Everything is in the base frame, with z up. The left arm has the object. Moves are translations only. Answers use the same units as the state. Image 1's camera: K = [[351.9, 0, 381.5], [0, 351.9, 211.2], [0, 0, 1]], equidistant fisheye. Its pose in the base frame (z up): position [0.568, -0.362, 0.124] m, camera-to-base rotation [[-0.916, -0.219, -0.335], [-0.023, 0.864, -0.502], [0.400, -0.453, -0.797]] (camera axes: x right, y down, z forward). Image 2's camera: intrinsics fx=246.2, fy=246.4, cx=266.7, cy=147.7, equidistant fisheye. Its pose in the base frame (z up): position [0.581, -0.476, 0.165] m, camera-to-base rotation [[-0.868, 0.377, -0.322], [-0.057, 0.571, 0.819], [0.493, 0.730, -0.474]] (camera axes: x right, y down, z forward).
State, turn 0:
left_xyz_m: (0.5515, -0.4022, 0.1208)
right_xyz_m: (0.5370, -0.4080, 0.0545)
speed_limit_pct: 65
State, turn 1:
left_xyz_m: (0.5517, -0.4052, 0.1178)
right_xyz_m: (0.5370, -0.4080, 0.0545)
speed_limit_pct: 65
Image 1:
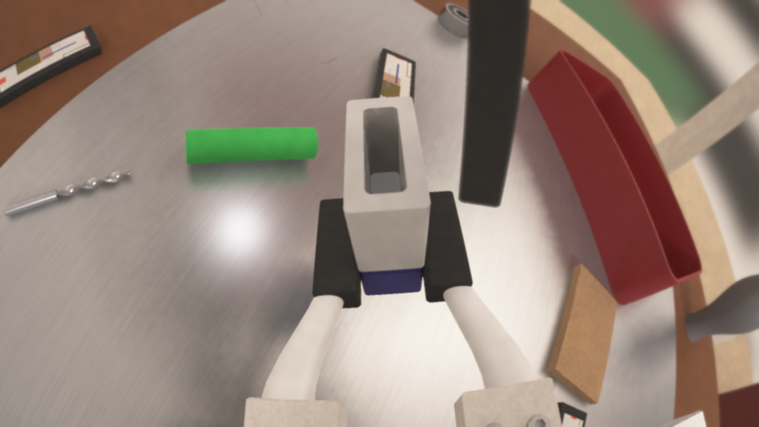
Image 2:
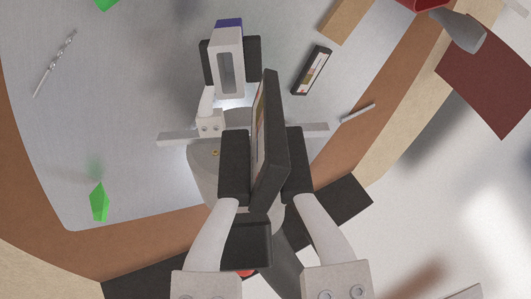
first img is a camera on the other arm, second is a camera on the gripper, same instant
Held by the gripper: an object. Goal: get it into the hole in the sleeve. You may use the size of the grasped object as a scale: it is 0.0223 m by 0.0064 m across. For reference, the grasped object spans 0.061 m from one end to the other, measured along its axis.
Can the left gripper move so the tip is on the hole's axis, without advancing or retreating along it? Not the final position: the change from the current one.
(0.0153, -0.0070, -0.0084)
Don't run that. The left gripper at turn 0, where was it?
(0.5515, -0.4022, 0.1208)
